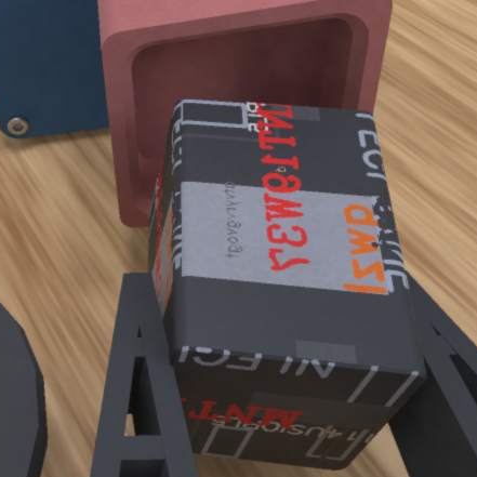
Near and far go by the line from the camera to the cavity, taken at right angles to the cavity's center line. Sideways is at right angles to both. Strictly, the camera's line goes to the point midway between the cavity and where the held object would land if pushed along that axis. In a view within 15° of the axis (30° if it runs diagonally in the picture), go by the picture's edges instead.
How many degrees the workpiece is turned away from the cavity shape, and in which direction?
11° clockwise
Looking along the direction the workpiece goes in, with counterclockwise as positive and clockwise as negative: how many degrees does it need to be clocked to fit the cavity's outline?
11°
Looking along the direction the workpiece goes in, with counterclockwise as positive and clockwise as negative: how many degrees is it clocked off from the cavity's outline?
-11°
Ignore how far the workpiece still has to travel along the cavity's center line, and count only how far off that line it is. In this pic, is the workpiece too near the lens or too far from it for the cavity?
Too far
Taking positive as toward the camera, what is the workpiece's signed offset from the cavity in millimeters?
-5.7 mm
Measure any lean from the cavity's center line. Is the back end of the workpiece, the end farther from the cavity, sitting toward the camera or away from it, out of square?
Away from it
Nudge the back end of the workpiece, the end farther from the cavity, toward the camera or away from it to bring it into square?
Toward the camera
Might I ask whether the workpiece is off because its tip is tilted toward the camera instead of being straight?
Yes
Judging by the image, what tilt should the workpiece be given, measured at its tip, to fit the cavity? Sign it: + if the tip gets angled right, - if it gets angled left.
-7°
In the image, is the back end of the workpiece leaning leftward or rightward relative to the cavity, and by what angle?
Leftward, 7°
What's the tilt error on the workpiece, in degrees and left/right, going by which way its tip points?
7° right
